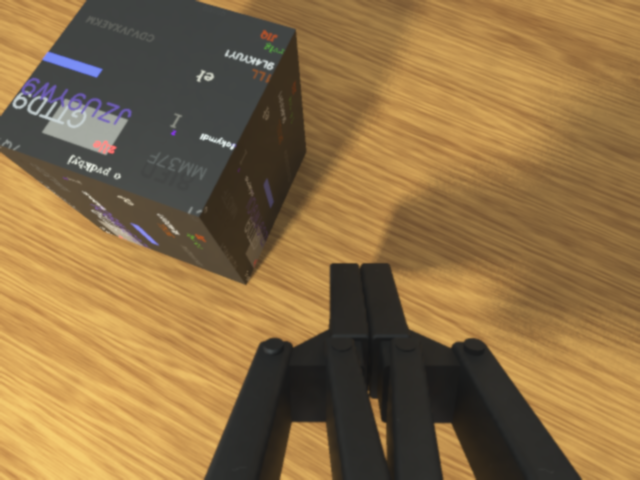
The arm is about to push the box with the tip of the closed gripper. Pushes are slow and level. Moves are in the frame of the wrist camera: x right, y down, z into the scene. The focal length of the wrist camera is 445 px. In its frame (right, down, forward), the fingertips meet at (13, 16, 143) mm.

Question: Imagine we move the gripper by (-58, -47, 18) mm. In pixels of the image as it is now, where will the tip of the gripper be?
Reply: (194, 154)

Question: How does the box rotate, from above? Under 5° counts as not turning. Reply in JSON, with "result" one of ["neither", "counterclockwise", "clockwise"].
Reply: {"result": "neither"}
